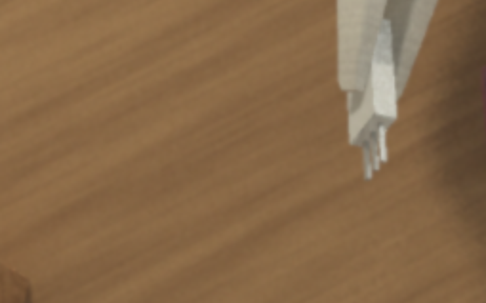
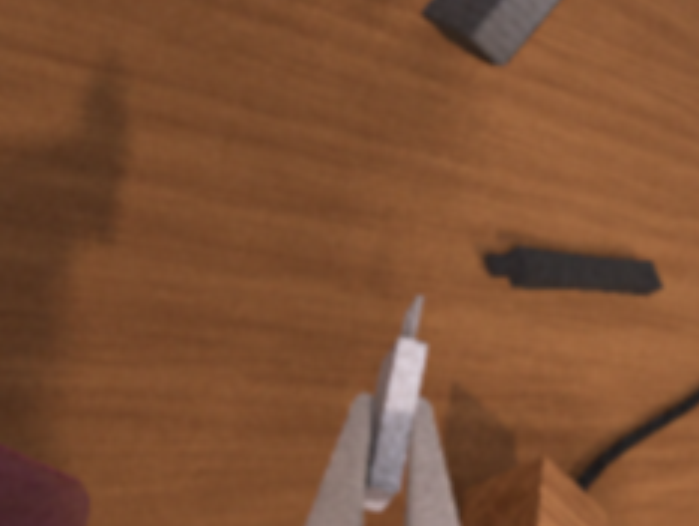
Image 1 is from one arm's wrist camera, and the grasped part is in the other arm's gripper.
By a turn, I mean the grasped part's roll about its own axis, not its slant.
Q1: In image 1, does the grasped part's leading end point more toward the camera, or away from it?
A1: Toward
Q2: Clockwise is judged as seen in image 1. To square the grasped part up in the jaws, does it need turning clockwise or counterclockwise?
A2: Clockwise
